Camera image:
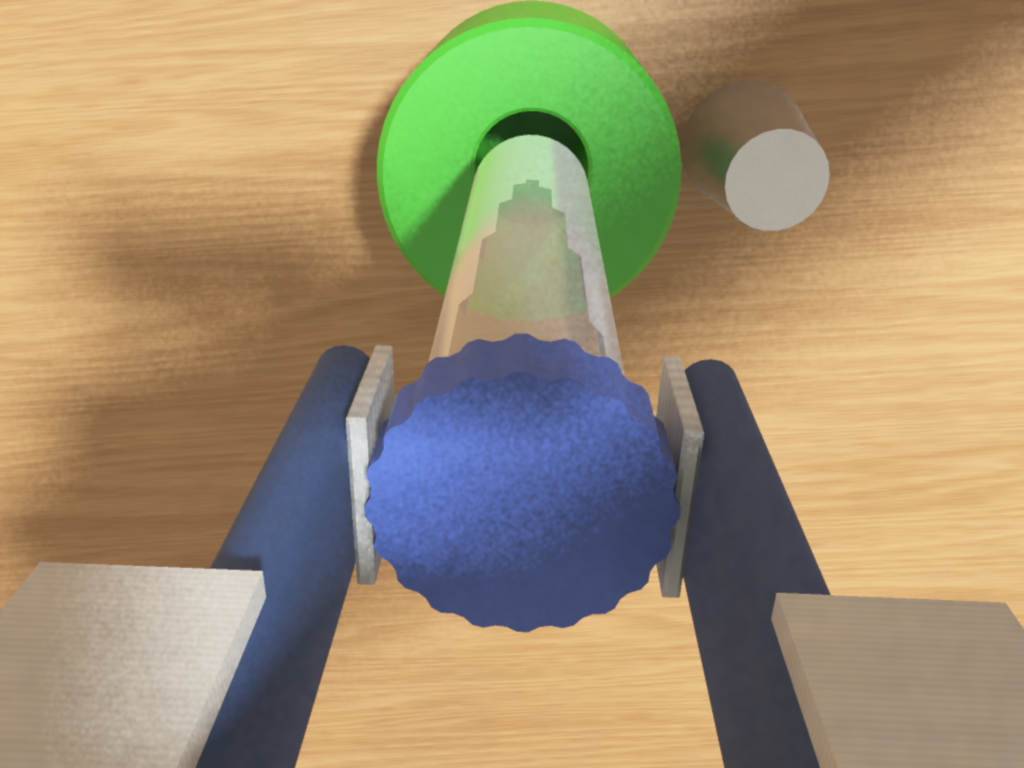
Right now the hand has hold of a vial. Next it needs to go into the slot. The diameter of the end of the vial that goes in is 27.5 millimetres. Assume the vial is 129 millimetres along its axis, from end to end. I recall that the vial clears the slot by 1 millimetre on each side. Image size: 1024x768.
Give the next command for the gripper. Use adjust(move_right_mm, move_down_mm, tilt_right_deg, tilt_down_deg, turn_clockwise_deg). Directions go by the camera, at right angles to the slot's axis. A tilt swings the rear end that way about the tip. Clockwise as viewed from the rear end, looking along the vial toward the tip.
adjust(0.0, -0.6, 0, 0, 0)
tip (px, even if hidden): (530, 192)
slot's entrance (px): (531, 170)
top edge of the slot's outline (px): (531, 111)
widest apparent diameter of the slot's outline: 115 px
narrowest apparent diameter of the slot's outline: 114 px
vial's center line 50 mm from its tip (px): (528, 264)
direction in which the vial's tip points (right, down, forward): [0.03, -0.46, 0.89]
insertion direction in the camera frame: [0.03, -0.46, 0.89]
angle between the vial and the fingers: 0°

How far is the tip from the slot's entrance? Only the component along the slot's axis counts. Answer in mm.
Hard to tell when looking along the axis: probably 7 to 31 mm. A look from the side would settle it.
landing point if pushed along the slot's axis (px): (531, 172)
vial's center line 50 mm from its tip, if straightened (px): (527, 263)
